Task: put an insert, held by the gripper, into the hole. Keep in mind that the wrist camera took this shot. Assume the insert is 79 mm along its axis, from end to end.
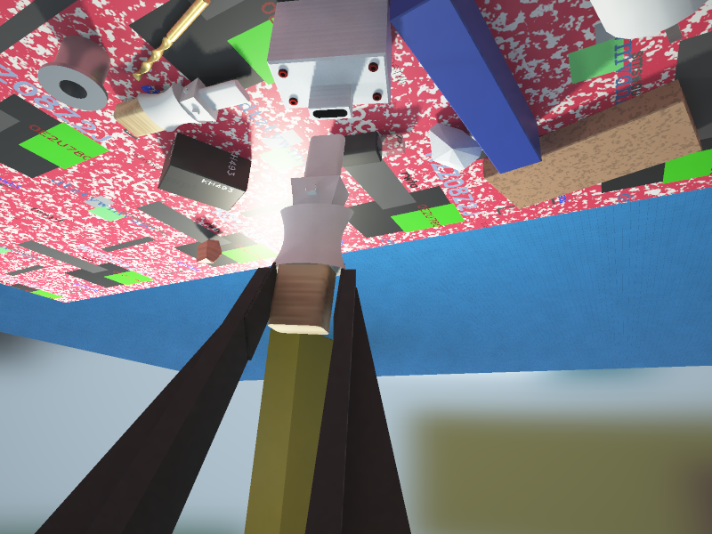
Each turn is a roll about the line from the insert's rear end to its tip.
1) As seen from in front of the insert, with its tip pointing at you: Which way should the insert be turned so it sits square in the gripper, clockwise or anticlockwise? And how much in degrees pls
Anticlockwise, 13 degrees

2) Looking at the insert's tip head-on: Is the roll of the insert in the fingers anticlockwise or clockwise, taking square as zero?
Clockwise

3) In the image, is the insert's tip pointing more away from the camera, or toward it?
Away
